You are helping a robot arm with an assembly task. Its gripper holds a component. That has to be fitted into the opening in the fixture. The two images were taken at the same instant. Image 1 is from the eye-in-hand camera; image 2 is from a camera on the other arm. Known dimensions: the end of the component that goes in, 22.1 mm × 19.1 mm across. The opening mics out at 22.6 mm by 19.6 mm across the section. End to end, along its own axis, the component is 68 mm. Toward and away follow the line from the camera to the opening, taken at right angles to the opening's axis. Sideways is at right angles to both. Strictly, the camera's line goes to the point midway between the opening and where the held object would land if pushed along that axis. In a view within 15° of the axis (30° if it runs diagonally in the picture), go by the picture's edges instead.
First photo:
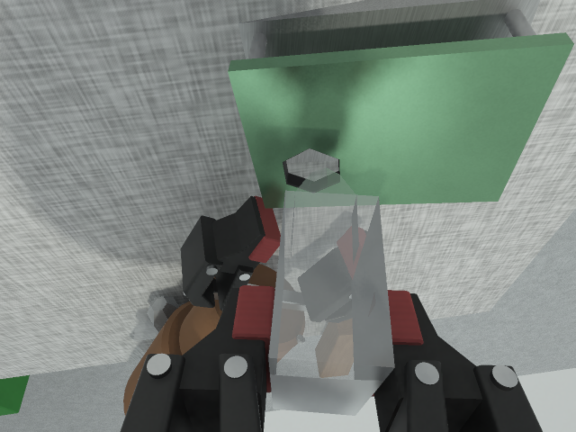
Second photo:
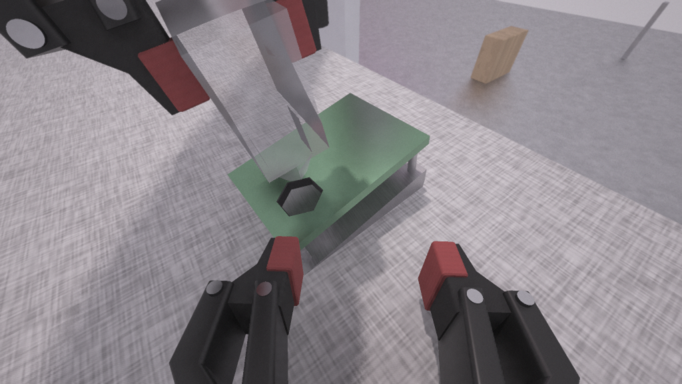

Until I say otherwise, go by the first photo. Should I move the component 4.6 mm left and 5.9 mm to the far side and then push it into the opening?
Not yet. Turn the component 7.8° counterclockwise, as seen from its tail end. Then make that move, and push it straight in.
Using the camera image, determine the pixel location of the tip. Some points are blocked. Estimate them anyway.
(324, 178)
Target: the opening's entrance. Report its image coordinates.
(311, 172)
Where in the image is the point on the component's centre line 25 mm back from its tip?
(323, 239)
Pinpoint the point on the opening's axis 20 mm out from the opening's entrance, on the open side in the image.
(310, 215)
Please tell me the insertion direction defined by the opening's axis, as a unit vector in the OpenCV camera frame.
[0.06, -0.79, 0.60]
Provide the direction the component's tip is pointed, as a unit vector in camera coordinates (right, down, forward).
[0.07, -0.79, 0.60]
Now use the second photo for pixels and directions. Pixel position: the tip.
(296, 172)
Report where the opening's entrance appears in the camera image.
(299, 195)
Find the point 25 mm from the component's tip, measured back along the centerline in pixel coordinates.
(275, 133)
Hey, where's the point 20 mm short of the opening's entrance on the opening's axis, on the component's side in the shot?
(285, 169)
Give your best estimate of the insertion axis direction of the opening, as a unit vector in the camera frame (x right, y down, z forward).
[0.17, 0.57, 0.81]
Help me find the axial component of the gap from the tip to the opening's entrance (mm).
8.6 mm
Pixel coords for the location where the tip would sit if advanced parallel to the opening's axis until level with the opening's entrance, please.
(301, 183)
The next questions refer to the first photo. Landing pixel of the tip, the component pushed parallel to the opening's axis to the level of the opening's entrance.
(324, 160)
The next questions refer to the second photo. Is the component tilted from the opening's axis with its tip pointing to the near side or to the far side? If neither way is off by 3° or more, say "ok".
ok
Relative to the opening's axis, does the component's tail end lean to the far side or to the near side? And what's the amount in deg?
near side, 0.2°
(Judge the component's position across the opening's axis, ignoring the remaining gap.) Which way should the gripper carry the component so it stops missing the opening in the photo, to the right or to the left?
It should carry it to the left.
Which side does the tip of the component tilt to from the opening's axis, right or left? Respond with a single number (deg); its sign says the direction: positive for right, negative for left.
0.6
